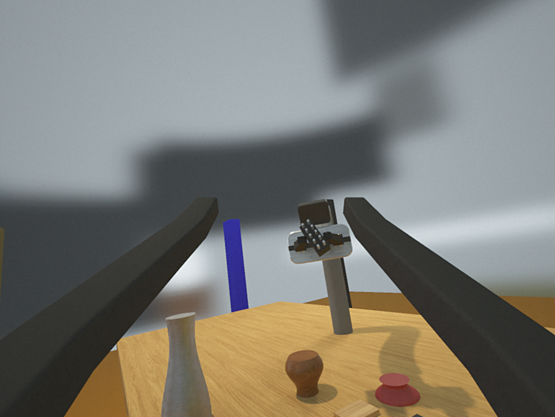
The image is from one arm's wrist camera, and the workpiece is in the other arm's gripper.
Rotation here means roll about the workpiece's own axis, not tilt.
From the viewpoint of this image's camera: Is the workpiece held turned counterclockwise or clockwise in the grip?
Counterclockwise

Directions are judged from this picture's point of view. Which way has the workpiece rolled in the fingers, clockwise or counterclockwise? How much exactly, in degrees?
Counterclockwise, 26°
